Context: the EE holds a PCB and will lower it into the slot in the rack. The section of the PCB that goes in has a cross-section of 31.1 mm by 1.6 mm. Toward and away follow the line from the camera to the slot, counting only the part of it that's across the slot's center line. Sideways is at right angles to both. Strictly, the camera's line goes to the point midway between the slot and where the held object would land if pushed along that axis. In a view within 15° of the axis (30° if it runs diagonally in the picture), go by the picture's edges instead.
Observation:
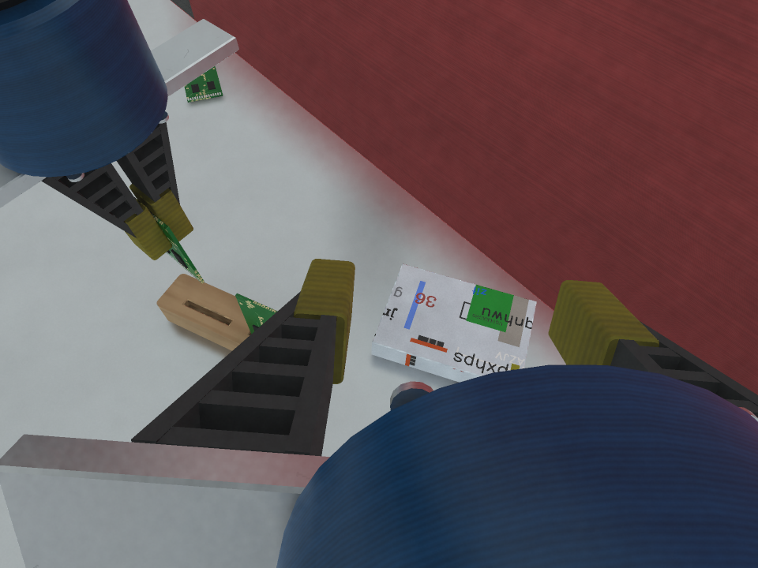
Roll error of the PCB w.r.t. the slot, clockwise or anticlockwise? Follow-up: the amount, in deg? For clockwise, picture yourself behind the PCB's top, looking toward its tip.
clockwise, 15°
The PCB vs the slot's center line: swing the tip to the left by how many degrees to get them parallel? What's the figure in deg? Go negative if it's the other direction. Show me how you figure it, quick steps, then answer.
Tip at (184, 266)
10 mm back along its center line: (177, 256)
If it were straight, that would be at (178, 255)
The difference has a component of 1.4 px to the left
At about 2.07 px/mm, that's 1.4 / 2.07 = 0.7 mm
Its top leans asin(0.7 / 10) = 4° that way, so its tip points to the right
So: +4
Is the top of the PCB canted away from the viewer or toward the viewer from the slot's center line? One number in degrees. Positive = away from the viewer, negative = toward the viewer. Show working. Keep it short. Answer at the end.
If it were straight, the PCB would be seen about 40° from end-on
It's seen about 38° from end-on
Its top leans 40 - 38 = 2° toward the viewer, so its tip points away from the viewer
So: -2
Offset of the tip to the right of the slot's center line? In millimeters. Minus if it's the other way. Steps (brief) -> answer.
Tip at (184, 266), slot at (207, 312)
Gap along the axis ≈ 47.1 mm
Pushed straight in, it lands at (208, 311)
Its miss has a component of 1.1 px to the right
Scale that way ≈ 1.74 px/mm
Offset = 1.1 / 1.74 = 0.6 mm
So: +0.6
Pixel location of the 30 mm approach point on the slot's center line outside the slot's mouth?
(192, 284)
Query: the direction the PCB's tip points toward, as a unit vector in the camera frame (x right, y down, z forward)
[0.01, 0.49, 0.87]
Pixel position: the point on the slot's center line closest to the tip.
(183, 267)
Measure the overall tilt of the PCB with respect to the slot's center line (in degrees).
5°
